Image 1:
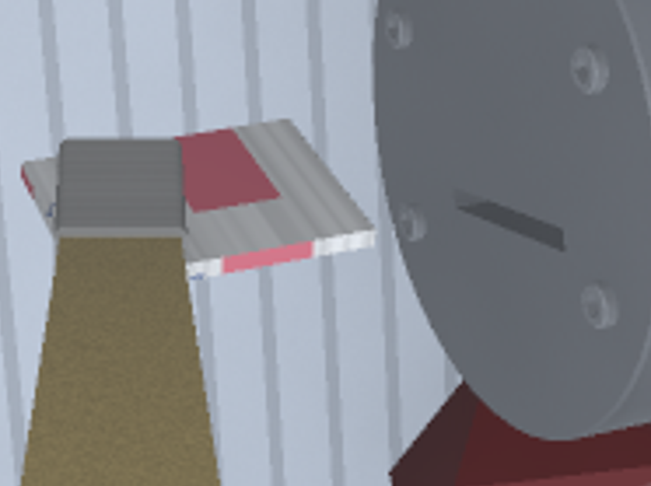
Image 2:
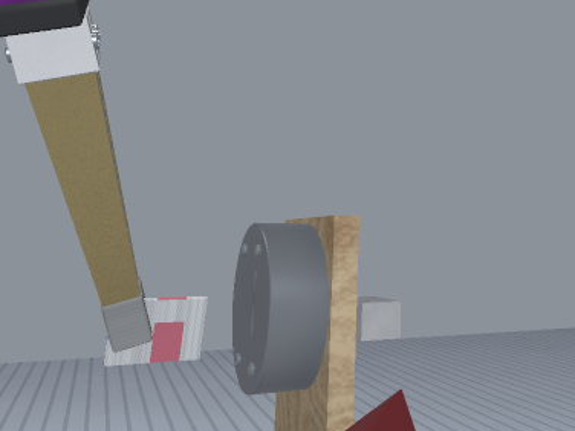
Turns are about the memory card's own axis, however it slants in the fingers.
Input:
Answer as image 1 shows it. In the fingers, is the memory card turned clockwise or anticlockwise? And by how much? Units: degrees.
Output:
0°
